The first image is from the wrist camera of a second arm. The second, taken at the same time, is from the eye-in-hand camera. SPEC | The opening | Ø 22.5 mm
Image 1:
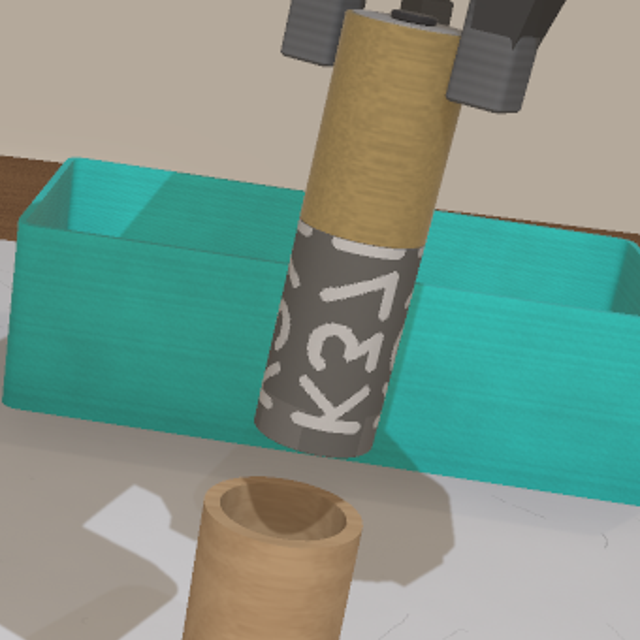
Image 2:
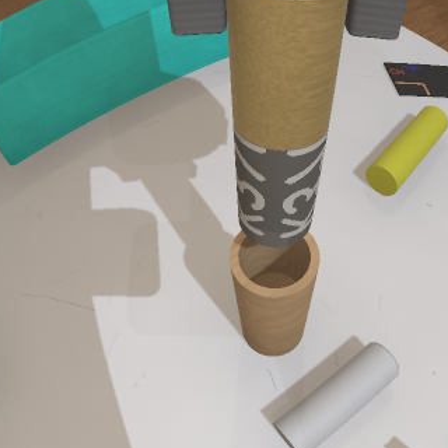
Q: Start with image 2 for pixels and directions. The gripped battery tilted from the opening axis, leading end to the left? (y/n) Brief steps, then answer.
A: Leading end at (275, 217)
50 mm back along its center line: (283, 67)
If it were straight, that would be at (275, 73)
The difference has a component of 8.6 px to the right
At about 5.17 px/mm, that's 8.6 / 5.17 = 1.7 mm
Its top leans asin(1.7 / 50) = 2° that way, so its leading end points to the left
Final answer: Yes
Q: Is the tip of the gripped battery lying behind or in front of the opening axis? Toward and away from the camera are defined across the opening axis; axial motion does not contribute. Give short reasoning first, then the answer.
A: Image 2: leading end at (275, 217), opening at (274, 255)
Image 1: leading end at (312, 434), opening at (283, 510)
Let g be the gap along the axis, d the offset away from image 2's camera, and s the offset to the right in image 2
s ≈ 0.0 mm
In image 2 it looks 10.9 mm out along the axis: 0.49 g + 0.87 d = 10.9
In image 1 it looks 14.1 mm out along the axis: 0.91 g + 0.35 d - 0.22 s = 14.1
Solving: g = 13.6 mm, d = 4.9 mm
Final answer: Behind
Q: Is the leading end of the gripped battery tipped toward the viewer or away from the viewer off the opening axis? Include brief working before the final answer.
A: Leading end at (275, 217)
50 mm back along its center line: (283, 67)
If it were straight, that would be at (275, 73)
The difference has a component of 5.9 px away from the viewer
At about 2.86 px/mm, that's 5.9 / 2.86 = 2.1 mm
Its top leans asin(2.1 / 50) = 2° that way, so its leading end points toward the viewer
Final answer: Toward
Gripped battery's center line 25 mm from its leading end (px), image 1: (345, 297)
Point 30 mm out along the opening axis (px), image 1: (312, 350)
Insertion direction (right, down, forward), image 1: [-0.13, 0.91, 0.39]
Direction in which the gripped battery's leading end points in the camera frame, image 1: [-0.18, 0.91, 0.38]
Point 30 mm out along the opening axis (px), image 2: (275, 196)
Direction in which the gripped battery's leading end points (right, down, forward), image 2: [0.03, 0.46, 0.89]
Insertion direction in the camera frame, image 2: [0.07, 0.42, 0.90]
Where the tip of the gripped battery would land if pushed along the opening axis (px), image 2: (274, 241)
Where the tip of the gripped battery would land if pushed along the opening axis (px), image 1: (299, 503)
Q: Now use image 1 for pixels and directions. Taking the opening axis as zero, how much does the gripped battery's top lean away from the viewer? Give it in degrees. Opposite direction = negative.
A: 1
